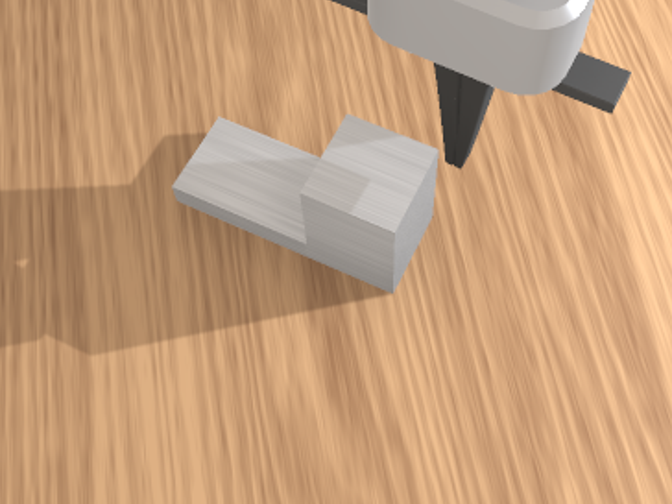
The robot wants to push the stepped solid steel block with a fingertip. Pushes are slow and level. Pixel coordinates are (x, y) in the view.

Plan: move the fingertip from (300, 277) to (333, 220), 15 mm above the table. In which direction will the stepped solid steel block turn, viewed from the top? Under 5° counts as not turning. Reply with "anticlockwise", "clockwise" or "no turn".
no turn
